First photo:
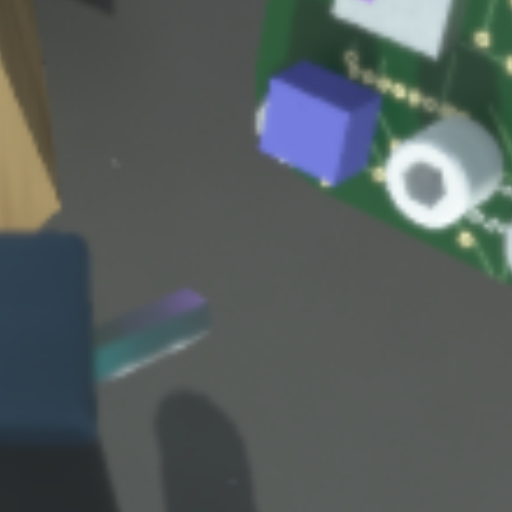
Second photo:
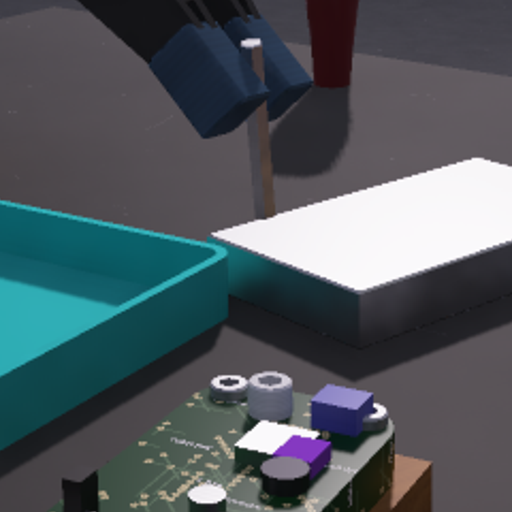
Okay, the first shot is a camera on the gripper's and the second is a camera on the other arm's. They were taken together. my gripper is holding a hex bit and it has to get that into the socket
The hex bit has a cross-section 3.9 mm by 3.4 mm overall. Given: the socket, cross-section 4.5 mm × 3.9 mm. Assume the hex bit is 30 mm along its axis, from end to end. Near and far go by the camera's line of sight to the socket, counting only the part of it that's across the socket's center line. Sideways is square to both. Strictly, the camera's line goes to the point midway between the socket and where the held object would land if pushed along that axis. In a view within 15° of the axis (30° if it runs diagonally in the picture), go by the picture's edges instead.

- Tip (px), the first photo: (193, 313)
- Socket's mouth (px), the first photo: (423, 183)
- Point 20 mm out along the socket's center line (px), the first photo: (275, 275)
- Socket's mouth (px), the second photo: (270, 380)
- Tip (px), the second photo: (265, 215)
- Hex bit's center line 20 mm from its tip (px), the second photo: (255, 103)
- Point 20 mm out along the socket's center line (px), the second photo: (268, 269)
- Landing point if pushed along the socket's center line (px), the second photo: (267, 383)
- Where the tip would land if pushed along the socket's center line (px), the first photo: (426, 171)

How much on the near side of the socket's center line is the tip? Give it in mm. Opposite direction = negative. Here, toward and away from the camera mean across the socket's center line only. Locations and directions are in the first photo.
0.9

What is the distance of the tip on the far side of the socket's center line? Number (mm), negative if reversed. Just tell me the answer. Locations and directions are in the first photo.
-0.9

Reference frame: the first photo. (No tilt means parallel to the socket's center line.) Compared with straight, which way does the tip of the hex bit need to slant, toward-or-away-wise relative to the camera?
Toward the camera

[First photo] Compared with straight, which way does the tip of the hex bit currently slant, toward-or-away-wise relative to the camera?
Away from the camera

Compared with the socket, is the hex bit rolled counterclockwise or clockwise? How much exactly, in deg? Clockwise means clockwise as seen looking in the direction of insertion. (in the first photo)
3 deg clockwise

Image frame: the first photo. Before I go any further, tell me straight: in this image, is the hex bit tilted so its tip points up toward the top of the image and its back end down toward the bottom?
No

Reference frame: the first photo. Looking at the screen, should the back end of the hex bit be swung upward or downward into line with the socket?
downward

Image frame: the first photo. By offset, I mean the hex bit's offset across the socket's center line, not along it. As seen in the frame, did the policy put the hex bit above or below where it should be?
Above
